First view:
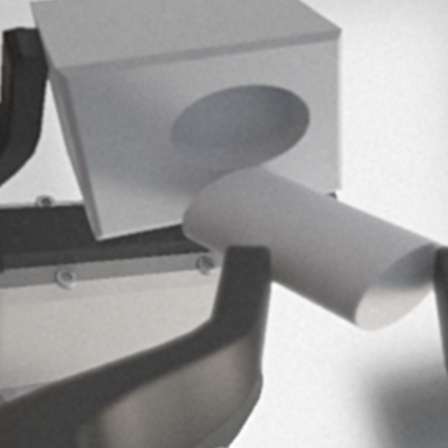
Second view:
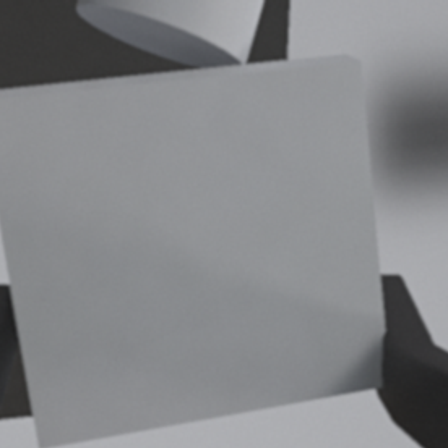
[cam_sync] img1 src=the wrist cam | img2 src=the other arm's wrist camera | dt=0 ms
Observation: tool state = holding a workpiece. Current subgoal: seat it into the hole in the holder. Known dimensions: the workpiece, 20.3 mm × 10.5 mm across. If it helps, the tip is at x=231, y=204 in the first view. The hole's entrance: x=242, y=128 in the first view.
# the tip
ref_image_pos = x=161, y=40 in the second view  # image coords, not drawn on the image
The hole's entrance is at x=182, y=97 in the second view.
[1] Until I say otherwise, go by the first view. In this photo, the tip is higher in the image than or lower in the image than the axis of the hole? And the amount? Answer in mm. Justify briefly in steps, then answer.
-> Tip at x=231, y=204, hole at x=242, y=128
Gap along the axis ≈ 4.4 mm
Pushed straight in, it lands at x=223, y=192
Its miss has a component of 61.0 px toward the bottom of the picture
Scale that way ≈ 5.86 px/mm
Offset = 61.0 / 5.86 = 10.4 mm
Final answer: lower, 10.4 mm

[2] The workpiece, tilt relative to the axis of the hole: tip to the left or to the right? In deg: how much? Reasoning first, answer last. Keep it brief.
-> Tip at x=231, y=204
30 mm back along its center line: x=372, y=270
If it were straight, that would be at x=296, y=301
The difference has a component of 85.9 px to the right
At about 6.91 px/mm, that's 85.9 / 6.91 = 12.4 mm
Its tail end leans asin(12.4 / 30) = 24° that way, so its tip points to the left
Final answer: left, 24°

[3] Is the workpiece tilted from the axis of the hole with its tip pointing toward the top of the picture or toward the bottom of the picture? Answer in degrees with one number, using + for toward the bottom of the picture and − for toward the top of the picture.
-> 1

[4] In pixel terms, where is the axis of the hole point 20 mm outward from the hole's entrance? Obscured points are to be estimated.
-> x=285, y=179

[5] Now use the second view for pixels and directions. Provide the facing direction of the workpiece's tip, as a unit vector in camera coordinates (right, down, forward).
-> [-0.27, 0.96, 0.09]

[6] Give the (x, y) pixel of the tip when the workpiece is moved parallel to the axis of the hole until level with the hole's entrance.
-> x=167, y=79

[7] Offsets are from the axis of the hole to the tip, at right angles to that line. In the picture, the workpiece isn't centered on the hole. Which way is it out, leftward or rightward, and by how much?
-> Leftward, 1.6 mm

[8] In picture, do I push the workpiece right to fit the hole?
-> Yes
